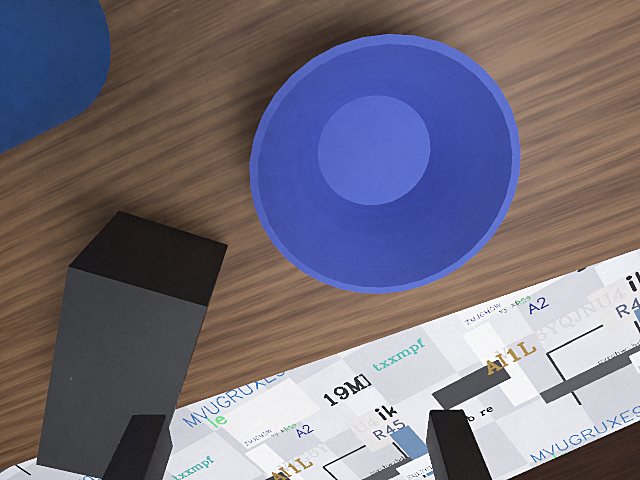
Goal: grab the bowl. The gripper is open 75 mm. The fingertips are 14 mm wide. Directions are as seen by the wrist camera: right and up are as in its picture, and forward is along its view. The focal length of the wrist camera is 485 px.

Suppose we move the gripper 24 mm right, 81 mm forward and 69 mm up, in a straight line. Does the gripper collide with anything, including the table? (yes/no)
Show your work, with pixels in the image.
Path of the gripper's tip: (298, 429) to (359, 209)
Height above the table: 140 mm to 37 mm
After 103 mm, a finger hits the bowl at (273, 232).
Answer: yes

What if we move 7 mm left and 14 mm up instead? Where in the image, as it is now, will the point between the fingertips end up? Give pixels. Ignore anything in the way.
(273, 380)
